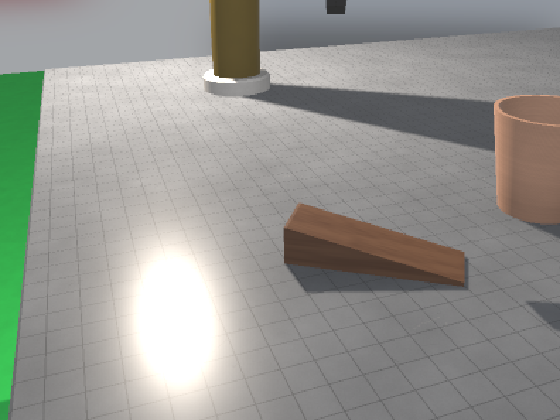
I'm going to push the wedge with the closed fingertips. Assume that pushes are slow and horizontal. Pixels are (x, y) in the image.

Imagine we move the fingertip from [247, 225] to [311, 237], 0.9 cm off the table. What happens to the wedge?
It slides along with almost no turn.
